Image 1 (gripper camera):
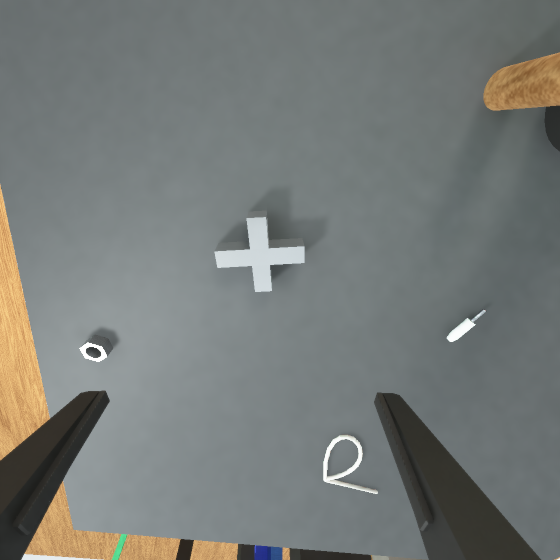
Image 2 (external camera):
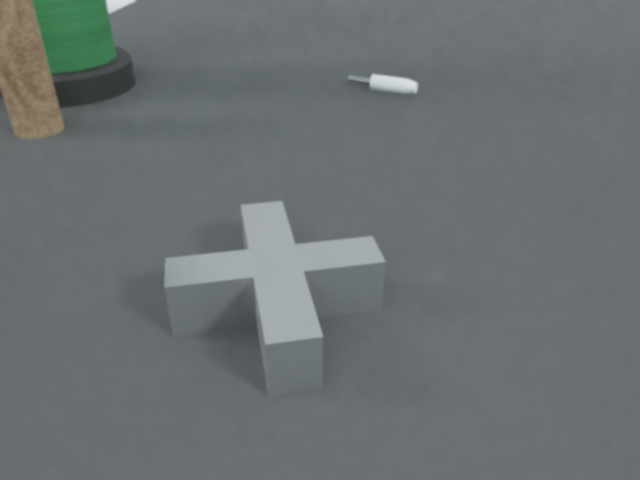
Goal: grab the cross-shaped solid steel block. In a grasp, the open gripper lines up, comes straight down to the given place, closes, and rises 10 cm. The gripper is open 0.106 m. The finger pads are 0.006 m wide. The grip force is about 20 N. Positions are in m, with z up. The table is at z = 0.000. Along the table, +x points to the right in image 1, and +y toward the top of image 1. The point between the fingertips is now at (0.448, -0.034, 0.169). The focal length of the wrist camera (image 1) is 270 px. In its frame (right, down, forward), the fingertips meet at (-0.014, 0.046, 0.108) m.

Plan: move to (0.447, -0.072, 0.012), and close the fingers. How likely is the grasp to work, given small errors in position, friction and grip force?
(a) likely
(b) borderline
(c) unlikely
a

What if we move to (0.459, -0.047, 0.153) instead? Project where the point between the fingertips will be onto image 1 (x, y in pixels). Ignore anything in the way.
(272, 383)

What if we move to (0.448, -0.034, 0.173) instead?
(243, 403)
